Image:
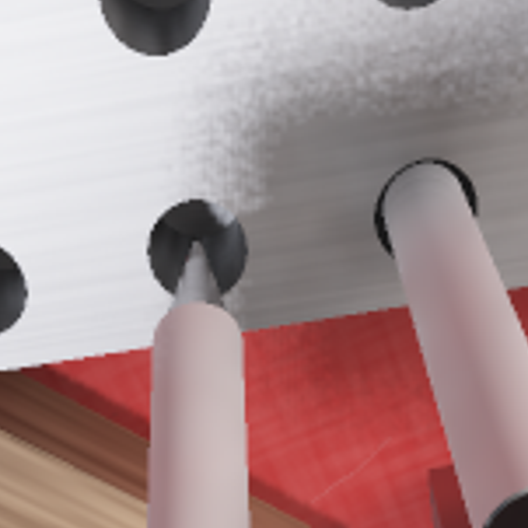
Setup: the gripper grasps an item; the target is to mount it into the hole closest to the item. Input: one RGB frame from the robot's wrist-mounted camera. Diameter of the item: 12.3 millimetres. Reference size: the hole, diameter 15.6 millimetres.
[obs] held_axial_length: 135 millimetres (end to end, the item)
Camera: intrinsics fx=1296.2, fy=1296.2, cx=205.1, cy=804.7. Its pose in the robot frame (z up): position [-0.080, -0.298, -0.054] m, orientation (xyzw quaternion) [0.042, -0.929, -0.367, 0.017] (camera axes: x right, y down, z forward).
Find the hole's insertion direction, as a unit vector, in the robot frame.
[0.00, 0.00, -1.00]
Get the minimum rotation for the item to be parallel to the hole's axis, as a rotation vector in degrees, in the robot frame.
[10, 1, 0]
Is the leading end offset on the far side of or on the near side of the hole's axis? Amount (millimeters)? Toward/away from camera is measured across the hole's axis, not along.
4.1 mm to the near side
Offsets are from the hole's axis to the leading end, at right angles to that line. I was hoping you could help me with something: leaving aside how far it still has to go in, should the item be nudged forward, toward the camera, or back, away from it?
back
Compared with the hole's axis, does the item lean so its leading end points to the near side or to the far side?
Near side
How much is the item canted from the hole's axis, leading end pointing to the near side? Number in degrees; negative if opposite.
10
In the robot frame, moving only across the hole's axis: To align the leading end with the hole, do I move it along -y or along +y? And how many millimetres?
4.1 mm +y
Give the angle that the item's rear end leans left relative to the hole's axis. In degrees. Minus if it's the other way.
-1
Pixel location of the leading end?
[197, 244]
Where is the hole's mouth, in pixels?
[197, 252]
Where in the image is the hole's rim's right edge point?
[247, 252]
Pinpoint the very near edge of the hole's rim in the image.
[198, 199]
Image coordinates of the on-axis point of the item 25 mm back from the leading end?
[197, 343]
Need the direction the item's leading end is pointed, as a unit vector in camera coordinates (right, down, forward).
[-0.01, -0.80, 0.60]
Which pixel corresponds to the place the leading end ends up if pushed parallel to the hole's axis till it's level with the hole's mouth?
[197, 224]
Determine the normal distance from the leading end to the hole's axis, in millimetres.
4.1
